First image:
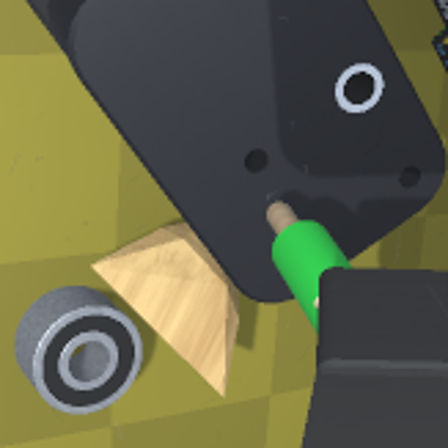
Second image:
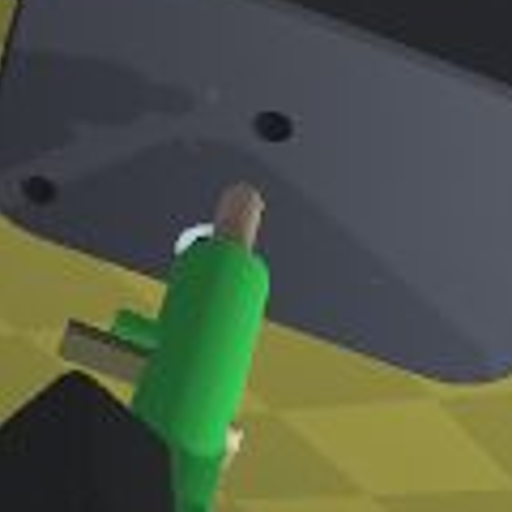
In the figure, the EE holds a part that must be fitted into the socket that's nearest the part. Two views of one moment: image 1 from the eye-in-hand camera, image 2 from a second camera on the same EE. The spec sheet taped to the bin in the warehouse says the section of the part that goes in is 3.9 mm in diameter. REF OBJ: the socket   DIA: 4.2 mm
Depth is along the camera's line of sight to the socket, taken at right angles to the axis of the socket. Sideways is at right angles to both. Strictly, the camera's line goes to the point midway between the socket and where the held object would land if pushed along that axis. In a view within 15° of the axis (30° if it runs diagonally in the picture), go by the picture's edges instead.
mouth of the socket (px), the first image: (256, 160)
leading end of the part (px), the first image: (276, 209)
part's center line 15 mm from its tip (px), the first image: (309, 261)
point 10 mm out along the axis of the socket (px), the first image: (277, 186)
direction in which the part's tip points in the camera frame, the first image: [-0.32, -0.50, 0.80]
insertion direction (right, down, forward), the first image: [-0.35, -0.46, 0.82]
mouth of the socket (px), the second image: (272, 126)
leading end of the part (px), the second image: (244, 194)
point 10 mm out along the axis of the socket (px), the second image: (256, 195)
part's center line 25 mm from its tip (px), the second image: (189, 388)
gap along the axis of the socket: 13 mm
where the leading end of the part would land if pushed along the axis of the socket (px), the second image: (265, 106)
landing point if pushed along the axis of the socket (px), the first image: (249, 175)
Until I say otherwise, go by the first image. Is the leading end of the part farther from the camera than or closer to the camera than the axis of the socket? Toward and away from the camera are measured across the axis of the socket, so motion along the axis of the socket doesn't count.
farther
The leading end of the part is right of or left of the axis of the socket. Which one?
left
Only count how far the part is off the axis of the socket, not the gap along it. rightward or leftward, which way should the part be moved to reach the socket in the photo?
rightward
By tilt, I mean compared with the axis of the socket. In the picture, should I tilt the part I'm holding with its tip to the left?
Yes
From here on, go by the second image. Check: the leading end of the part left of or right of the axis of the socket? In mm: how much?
left, 1 mm
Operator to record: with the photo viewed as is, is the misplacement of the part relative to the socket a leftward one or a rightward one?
Leftward
